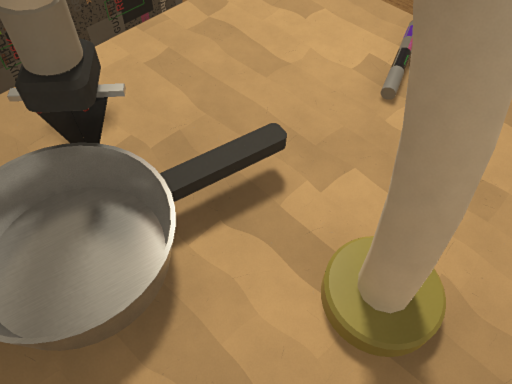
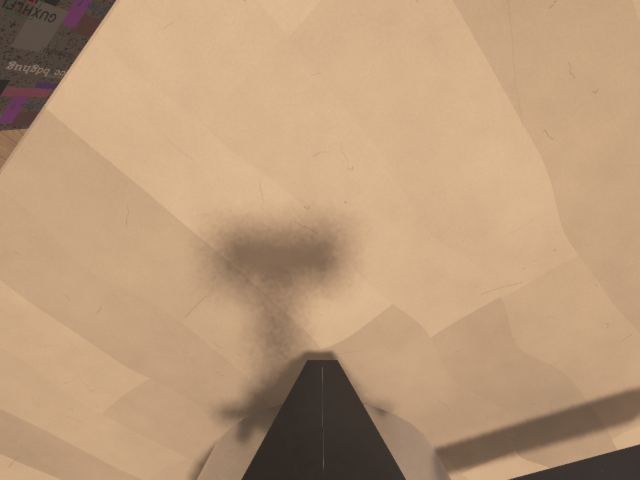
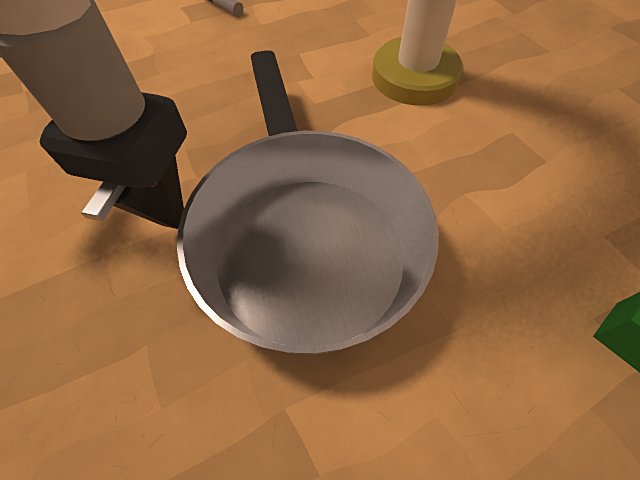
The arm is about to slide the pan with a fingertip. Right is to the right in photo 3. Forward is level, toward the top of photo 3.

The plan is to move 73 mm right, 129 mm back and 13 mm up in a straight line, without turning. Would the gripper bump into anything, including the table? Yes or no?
Yes
